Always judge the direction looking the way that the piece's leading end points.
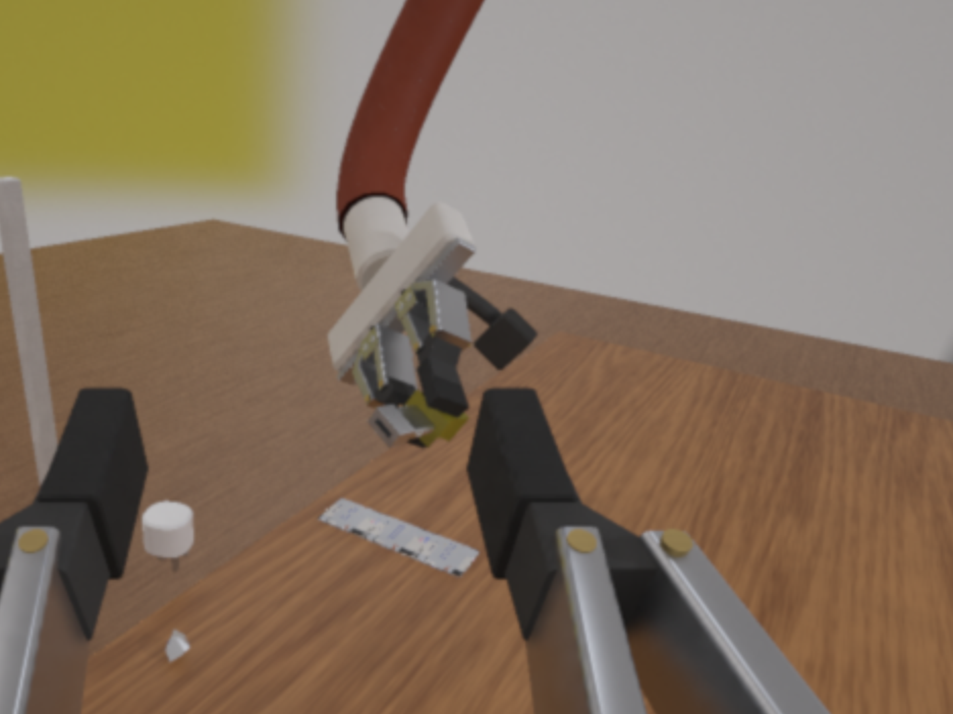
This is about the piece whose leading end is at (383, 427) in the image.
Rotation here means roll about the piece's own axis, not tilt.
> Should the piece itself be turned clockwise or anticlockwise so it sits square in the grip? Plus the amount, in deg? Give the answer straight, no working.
7° anticlockwise
